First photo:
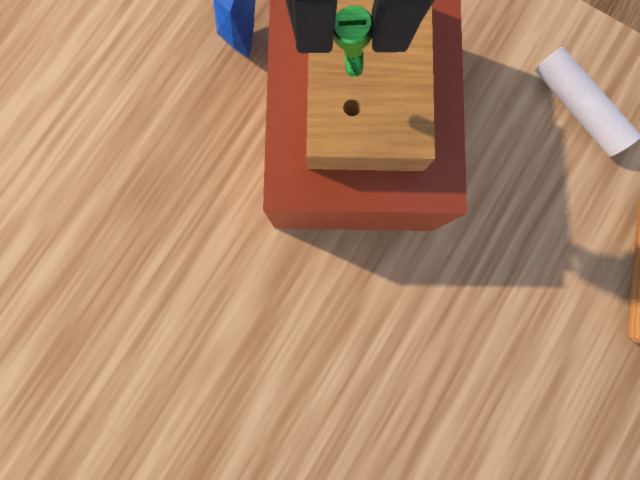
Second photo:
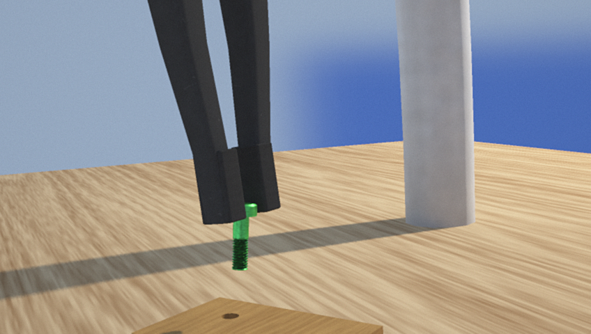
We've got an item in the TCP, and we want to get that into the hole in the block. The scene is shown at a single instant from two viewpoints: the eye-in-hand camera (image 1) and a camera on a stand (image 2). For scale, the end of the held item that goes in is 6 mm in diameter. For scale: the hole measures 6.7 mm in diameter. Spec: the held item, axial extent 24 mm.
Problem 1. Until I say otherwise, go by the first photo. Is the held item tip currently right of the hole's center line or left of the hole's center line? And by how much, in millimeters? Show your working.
Tip at [354, 69], hole at [352, 107]
Gap along the axis ≈ 18.1 mm
Pushed straight in, it lands at [349, 94]
Its miss has a component of 4.7 px left
Scale that way ≈ 2.66 px/mm
Offset = 4.7 / 2.66 = 1.8 mm
Answer: Left, 1.8 mm

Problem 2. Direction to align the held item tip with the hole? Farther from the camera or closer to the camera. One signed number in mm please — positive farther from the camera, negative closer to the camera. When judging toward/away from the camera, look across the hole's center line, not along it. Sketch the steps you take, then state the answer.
The first photo: tip at [354, 69], hole at [352, 107]
The second photo: tip at [239, 269], hole at [230, 316]
Let g be the gap along the axis, d the offset away from the first photo's camera, and s the offset to the right in the first photo
s ≈ -1.8 mm
In the first photo it looks 12.1 mm out along the axis: 0.43 g + 0.9 d + 0.01 s = 12.1
In the second photo it looks 16.4 mm out along the axis: 0.95 g - 0.24 d - 0.19 s = 16.4
Solving: g = 18.1 mm, d = 4.8 mm
Answer: -4.8
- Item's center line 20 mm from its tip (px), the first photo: [352, 31]
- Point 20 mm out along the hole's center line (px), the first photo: [357, 80]
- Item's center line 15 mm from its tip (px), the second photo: [240, 228]
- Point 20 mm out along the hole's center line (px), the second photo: [227, 263]
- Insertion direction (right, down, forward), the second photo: [0.04, 0.99, 0.12]
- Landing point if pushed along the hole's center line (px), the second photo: [242, 317]

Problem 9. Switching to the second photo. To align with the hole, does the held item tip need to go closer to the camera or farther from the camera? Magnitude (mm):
Farther, 2.6 mm

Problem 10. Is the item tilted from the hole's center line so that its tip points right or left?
Left

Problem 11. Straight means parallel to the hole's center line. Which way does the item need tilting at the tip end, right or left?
Right
